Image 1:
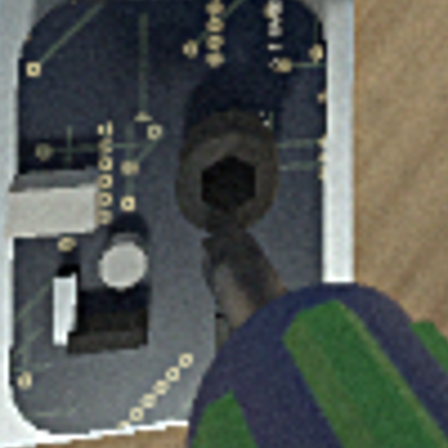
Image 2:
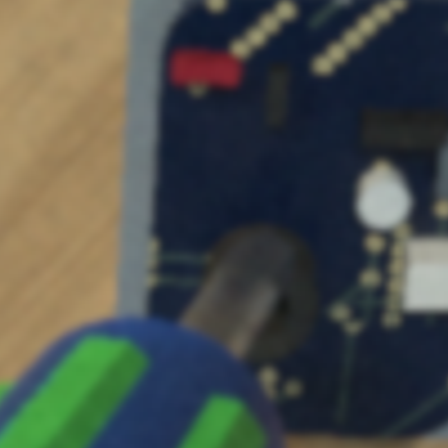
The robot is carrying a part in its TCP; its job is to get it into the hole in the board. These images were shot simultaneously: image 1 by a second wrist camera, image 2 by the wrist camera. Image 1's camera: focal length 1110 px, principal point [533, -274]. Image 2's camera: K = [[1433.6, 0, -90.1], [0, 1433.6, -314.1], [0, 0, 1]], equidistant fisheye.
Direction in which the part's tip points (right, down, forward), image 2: [0.46, -0.03, 0.89]
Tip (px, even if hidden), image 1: [225, 249]
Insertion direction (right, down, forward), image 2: [0.25, -0.05, 0.97]
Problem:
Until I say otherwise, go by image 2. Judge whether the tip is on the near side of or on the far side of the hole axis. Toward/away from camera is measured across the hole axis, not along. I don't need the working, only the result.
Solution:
Near side
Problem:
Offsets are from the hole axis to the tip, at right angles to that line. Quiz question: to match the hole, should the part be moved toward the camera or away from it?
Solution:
Away from it
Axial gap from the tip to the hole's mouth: 1.6 mm
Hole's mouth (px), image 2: [257, 313]
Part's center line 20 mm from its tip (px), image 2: [215, 336]
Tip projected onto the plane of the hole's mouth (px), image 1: [225, 244]
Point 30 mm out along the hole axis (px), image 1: [225, 281]
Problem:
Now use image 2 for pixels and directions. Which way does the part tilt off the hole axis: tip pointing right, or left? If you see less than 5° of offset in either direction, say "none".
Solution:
Right
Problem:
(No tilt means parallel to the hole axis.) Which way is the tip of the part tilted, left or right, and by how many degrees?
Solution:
Right, 13 degrees
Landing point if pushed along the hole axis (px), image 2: [265, 251]
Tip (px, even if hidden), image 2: [264, 257]
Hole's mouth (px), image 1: [228, 183]
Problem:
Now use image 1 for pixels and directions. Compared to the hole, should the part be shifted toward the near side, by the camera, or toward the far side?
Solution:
Toward the near side, 7.9 mm.
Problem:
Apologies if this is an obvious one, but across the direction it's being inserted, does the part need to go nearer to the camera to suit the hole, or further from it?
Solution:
nearer
